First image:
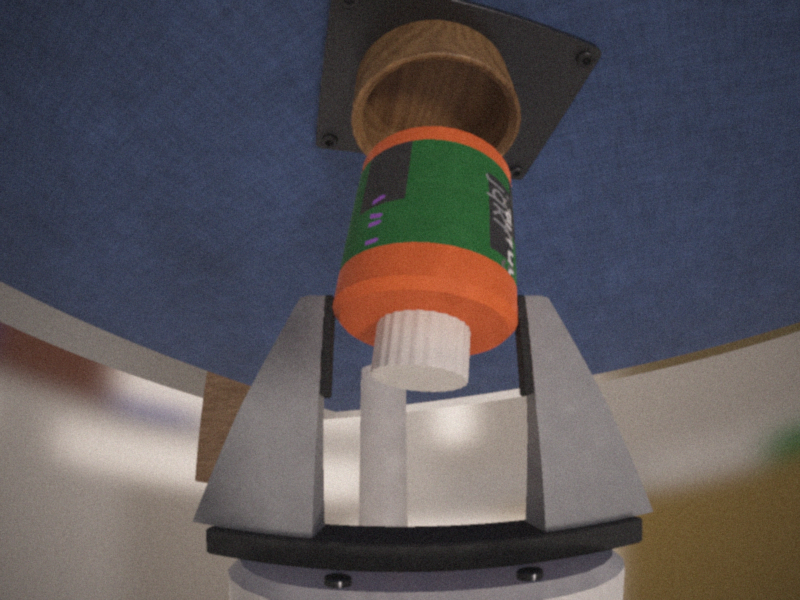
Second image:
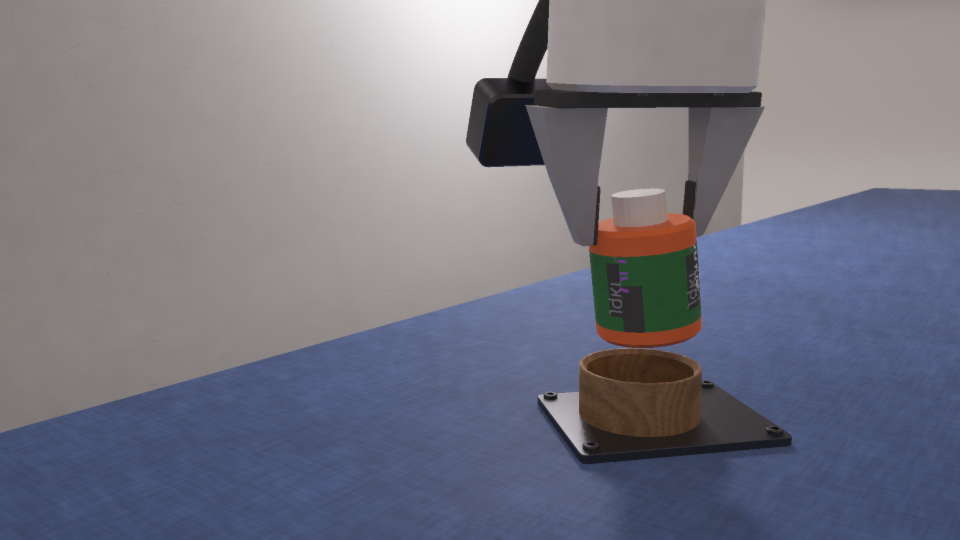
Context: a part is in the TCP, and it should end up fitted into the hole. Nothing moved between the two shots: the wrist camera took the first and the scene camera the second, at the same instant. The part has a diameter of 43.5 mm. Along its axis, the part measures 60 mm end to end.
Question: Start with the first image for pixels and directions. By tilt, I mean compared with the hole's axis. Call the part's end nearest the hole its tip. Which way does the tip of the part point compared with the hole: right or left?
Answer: Right
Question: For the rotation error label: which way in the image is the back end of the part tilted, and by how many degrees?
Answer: Left, 6°
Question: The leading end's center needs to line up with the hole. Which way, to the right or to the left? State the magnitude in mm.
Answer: 2 mm right
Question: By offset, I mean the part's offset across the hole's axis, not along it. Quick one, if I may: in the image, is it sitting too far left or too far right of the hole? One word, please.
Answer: left
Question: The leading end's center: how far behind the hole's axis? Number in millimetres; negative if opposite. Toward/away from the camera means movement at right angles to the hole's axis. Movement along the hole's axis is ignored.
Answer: 7
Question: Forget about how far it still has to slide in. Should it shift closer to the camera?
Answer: Yes
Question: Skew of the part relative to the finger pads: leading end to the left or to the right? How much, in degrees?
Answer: 6° right
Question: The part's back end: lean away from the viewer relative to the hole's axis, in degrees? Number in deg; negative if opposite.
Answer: -1
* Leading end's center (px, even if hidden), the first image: (436, 179)
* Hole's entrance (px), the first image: (437, 126)
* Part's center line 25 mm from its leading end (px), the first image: (430, 248)
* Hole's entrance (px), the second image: (639, 364)
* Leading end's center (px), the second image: (648, 332)
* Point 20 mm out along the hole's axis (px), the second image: (640, 319)
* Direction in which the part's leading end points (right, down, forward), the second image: [0.12, 0.97, 0.21]
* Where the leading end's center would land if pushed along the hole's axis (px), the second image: (647, 369)
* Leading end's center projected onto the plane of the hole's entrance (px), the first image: (433, 143)
